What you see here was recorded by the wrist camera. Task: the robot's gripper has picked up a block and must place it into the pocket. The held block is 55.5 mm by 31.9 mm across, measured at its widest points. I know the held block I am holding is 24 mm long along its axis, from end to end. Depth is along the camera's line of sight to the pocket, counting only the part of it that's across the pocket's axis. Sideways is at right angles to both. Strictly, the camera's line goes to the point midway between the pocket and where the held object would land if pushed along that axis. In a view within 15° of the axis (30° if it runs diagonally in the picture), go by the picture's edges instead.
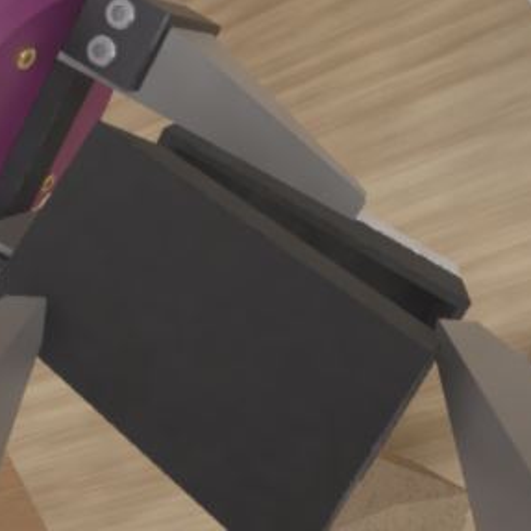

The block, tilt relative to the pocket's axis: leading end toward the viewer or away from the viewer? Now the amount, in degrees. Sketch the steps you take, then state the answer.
Leading end at [239, 318]
20 mm back along its center line: [193, 324]
If it were straight, that would be at [216, 373]
The difference has a component of 31.5 px toward the viewer
At about 6.98 px/mm, that's 31.5 / 6.98 = 4.5 mm
Its back end leans asin(4.5 / 20) = 13° that way, so its leading end points away from the viewer
Answer: 13 degrees away
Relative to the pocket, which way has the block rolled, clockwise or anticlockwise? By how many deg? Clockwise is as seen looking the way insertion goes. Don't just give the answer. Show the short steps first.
Across its leading end, its midline runs from [186, 403] to [292, 234]
Matched to the pocket, that would run from [188, 405] to [290, 233]
So it's rolled about 1° clockwise
Answer: 1 degree clockwise
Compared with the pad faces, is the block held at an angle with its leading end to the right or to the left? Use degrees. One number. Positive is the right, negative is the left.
19
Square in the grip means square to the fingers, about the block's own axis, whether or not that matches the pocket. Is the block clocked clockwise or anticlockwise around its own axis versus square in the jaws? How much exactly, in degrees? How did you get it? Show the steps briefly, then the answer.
Across its leading end, its midline runs from [186, 403] to [292, 234]
Square in the fingers, that would run from [234, 425] to [244, 218]
So it's rolled about 31° clockwise
Answer: 31 degrees clockwise
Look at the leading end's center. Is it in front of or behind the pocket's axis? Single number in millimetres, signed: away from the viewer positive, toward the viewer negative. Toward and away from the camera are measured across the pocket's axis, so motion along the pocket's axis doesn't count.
-3.2
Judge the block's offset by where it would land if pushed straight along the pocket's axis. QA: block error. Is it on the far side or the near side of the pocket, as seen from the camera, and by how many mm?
Near side, 3.2 mm
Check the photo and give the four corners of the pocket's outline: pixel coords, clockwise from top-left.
[167, 141], [457, 307], [357, 469], [82, 302]
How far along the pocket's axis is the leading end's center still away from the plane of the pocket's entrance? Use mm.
17.4 mm
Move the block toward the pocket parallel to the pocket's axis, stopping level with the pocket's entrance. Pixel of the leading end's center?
[255, 283]
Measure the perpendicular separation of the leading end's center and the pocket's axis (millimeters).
4.1
